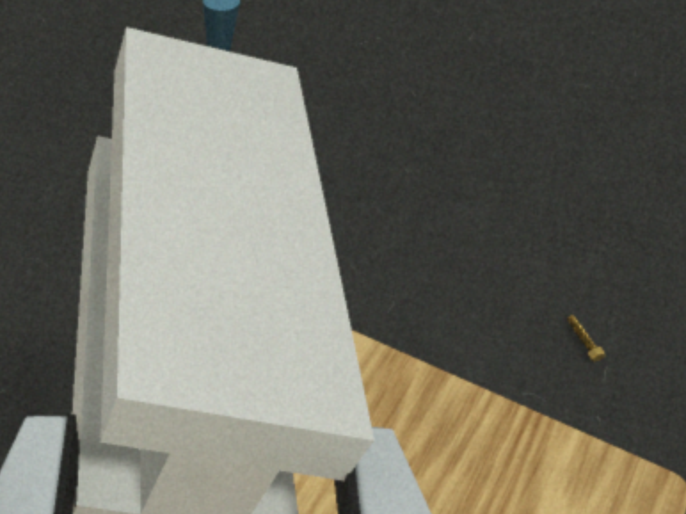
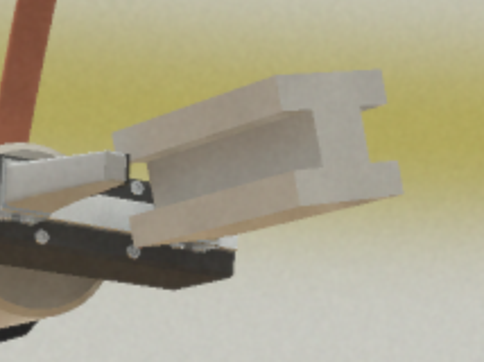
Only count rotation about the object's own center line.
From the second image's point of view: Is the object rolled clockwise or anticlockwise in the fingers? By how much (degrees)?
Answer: 15.5 degrees anticlockwise
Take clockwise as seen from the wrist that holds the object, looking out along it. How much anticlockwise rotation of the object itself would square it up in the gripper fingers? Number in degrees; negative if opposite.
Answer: 15.5
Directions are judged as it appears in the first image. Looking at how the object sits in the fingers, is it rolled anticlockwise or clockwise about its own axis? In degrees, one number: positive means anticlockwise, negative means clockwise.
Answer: -15.5
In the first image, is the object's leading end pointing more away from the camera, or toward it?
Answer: away
